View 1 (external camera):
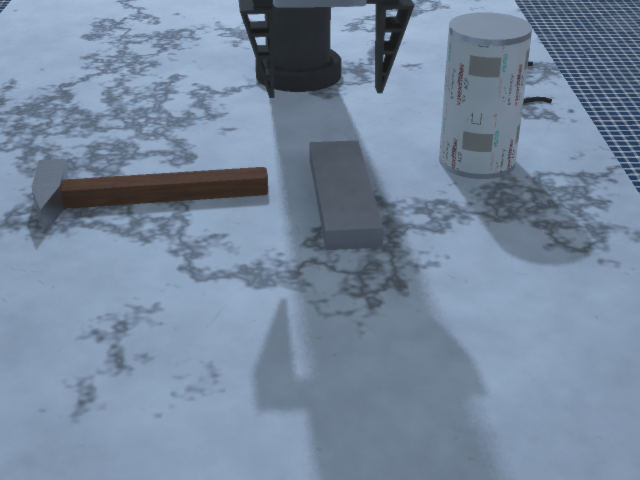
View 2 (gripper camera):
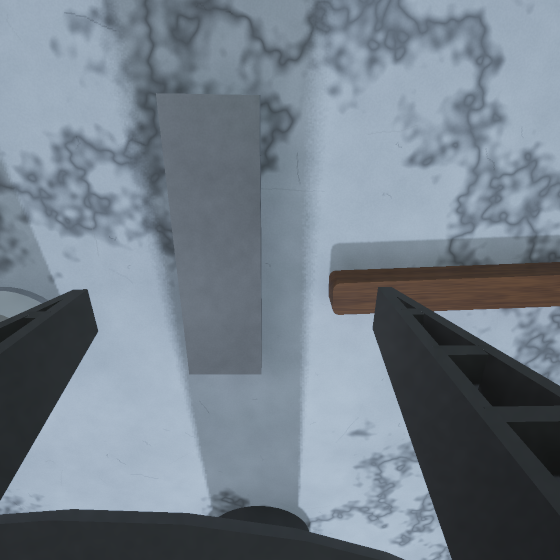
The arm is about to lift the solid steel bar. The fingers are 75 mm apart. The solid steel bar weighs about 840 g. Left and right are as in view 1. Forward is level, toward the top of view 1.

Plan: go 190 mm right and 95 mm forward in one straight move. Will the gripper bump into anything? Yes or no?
Yes
